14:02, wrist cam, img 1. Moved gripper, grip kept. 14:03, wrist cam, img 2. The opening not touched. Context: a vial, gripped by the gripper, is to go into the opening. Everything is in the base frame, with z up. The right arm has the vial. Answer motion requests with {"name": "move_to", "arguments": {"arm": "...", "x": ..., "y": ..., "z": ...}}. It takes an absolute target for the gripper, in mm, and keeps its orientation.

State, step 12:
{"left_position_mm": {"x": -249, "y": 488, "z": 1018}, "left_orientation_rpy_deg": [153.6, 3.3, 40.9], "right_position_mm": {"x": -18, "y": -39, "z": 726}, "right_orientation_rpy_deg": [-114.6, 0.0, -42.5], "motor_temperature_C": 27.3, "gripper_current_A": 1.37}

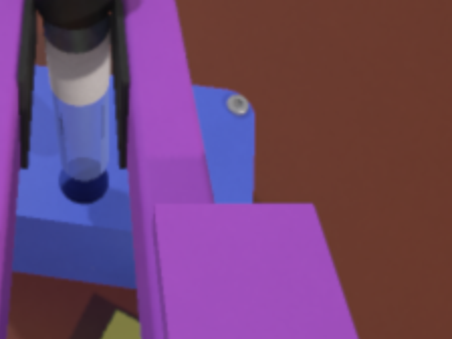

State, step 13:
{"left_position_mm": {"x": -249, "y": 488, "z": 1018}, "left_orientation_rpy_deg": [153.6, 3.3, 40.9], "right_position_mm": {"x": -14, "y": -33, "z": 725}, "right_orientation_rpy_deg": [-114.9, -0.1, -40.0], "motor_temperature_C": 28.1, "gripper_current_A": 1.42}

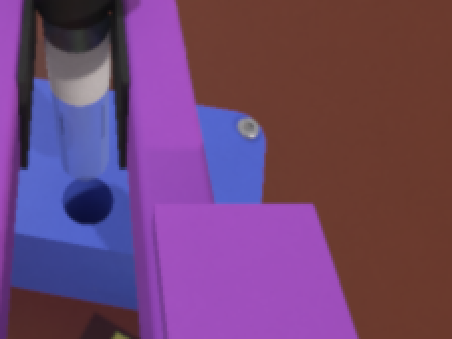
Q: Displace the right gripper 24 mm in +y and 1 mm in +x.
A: {"name": "move_to", "arguments": {"arm": "right", "x": -13, "y": -9, "z": 725}}
